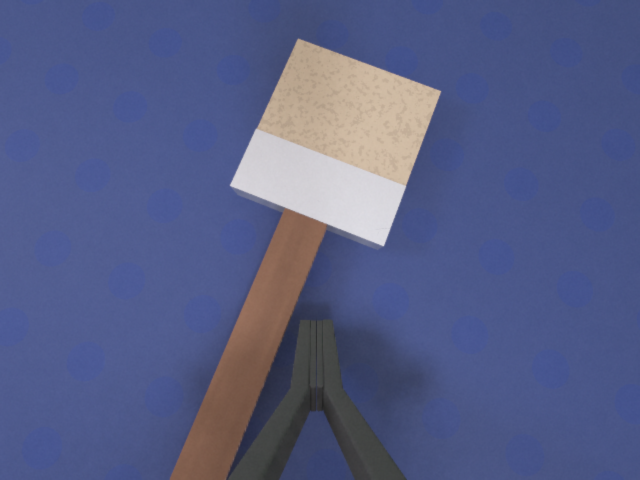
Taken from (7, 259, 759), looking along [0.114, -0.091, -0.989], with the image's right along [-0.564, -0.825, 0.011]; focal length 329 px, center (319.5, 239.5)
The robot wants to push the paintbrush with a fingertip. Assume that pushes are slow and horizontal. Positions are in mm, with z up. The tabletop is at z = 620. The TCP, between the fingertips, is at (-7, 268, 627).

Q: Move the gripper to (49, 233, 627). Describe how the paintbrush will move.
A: It slides along with almost no turn.

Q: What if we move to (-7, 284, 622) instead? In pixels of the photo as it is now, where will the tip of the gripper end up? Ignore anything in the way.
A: (284, 353)
